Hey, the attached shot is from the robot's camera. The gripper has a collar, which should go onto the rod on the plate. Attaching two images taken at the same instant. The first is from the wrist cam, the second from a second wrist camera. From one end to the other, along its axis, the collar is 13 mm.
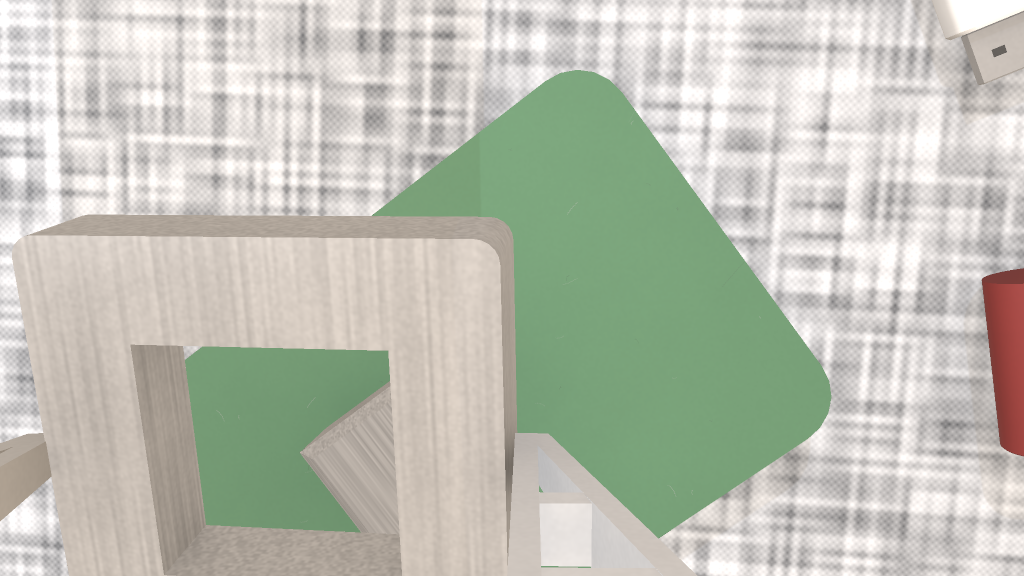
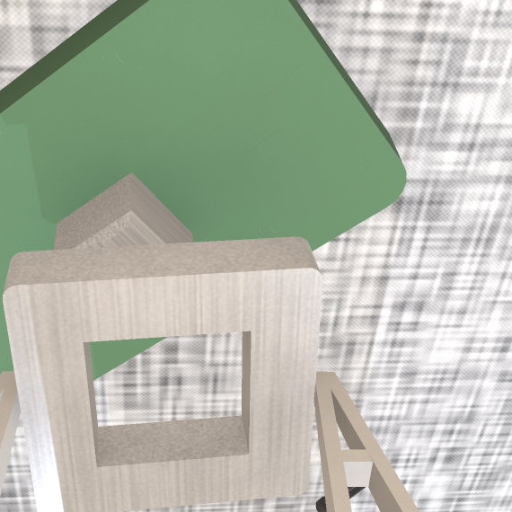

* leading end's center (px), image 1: (303, 426)
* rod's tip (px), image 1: (394, 473)
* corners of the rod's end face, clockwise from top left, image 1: (312, 459), (404, 392), (476, 486), (384, 551)
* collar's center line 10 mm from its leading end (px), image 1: (277, 459)
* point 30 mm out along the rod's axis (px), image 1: (342, 548)
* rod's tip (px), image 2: (124, 273)
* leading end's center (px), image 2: (167, 363)
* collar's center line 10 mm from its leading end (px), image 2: (170, 392)
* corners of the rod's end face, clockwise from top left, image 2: (63, 269), (129, 226), (183, 277), (119, 317)
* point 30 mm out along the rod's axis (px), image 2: (121, 372)
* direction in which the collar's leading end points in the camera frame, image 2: [-0.12, -0.50, 0.86]
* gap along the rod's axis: 17 mm
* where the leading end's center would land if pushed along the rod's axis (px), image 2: (166, 311)
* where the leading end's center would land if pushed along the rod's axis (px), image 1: (337, 398)

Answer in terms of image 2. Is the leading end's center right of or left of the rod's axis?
right

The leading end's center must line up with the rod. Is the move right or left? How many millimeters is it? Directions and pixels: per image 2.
left, 9 mm

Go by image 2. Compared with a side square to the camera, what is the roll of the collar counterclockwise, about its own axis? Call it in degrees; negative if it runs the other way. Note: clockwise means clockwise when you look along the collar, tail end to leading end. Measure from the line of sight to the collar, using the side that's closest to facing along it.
-2

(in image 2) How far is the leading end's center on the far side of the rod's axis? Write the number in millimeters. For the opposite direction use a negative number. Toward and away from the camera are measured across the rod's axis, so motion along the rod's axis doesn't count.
+12

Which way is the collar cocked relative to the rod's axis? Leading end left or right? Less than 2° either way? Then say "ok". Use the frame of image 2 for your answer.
ok

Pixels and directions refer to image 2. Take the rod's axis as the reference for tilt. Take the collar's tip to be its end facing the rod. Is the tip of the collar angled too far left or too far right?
Too far left

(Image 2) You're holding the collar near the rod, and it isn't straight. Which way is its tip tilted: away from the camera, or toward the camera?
away

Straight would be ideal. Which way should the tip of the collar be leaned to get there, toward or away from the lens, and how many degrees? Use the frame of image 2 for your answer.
Toward the lens, 9°
